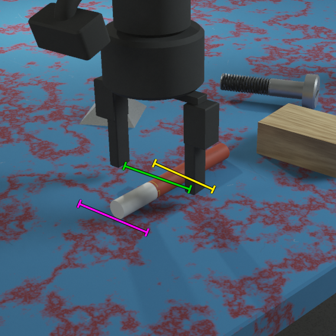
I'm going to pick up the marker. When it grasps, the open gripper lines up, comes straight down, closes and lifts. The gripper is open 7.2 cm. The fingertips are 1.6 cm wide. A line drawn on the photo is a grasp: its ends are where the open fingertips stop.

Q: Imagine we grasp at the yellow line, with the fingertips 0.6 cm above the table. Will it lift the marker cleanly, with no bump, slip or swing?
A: Yes.
